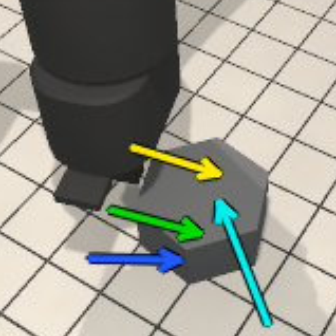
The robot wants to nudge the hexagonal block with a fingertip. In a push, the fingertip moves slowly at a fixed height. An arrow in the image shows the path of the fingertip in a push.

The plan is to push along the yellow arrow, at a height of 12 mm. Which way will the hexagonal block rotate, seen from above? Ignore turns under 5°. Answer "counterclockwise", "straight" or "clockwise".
clockwise

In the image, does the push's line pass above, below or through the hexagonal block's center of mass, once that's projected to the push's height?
Above it

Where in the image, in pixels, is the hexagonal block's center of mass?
(203, 208)

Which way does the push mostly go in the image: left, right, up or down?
right
